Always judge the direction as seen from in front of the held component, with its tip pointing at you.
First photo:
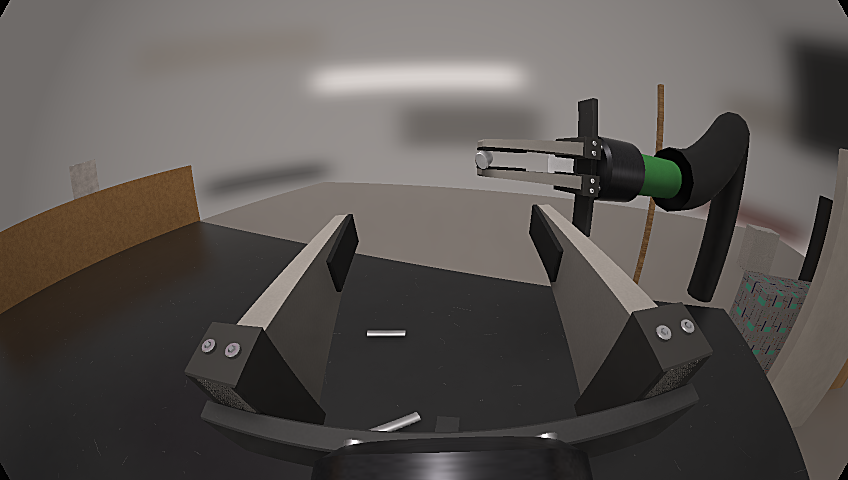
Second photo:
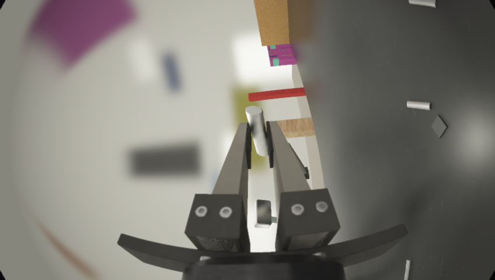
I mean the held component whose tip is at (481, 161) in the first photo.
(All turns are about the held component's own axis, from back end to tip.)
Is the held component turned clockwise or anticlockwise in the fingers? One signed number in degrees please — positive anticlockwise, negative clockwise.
26
